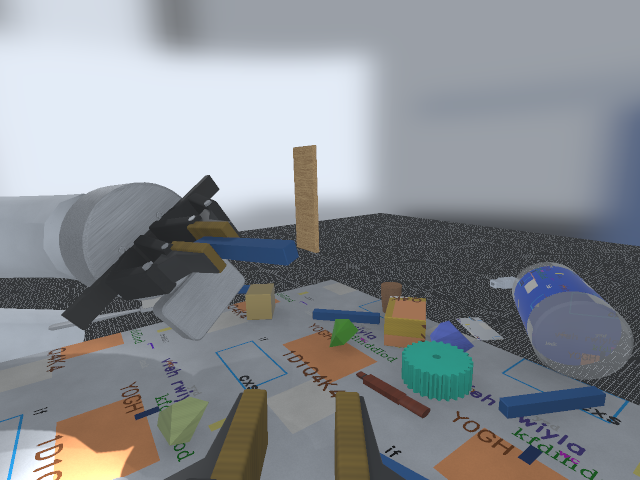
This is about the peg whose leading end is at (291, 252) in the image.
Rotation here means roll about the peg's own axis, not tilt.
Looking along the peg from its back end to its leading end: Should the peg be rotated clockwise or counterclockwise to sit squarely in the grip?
Clockwise

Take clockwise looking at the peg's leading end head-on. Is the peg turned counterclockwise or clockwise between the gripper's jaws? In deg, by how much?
Clockwise, 19°

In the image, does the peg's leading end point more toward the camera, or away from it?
Toward

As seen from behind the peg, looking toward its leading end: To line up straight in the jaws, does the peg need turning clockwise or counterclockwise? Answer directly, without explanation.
Clockwise
